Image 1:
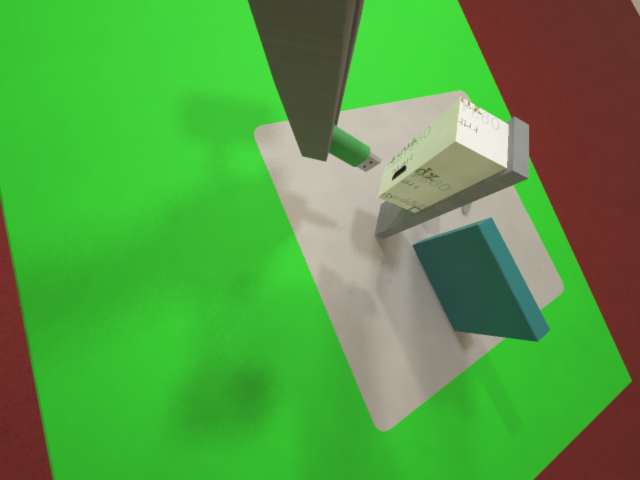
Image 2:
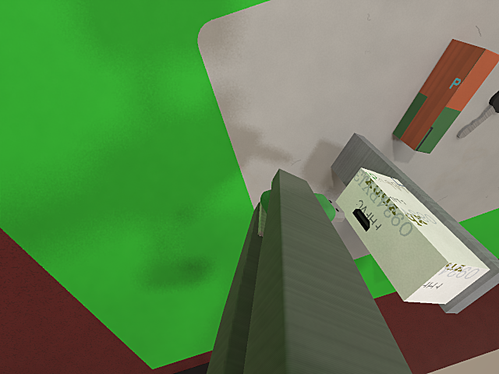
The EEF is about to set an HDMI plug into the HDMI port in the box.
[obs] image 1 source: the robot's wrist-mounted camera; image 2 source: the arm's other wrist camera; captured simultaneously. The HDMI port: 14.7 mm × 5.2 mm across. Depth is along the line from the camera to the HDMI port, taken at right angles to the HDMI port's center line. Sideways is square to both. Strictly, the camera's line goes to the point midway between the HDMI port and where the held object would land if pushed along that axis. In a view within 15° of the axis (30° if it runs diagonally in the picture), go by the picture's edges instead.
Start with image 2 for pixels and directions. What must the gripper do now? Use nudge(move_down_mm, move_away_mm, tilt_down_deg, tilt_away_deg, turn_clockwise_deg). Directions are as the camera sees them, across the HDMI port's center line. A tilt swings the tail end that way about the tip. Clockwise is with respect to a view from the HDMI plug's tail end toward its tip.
nudge(1.8, -2.7, -6, 7, -1)
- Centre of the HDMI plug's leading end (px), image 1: (373,164)
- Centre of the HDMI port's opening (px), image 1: (399,172)
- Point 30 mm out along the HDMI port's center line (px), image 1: (355,152)
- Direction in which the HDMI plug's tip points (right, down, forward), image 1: [0.86, 0.35, 0.38]
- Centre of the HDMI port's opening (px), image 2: (361,218)
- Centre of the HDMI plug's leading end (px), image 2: (336,209)
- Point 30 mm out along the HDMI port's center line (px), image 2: (317,208)
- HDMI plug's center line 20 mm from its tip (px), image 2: (308,206)
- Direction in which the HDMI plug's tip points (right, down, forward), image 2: [0.84, 0.10, 0.54]
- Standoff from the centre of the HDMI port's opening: 16 mm
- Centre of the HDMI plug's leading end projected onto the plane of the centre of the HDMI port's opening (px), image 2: (358,214)
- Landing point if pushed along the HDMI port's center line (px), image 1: (396,174)
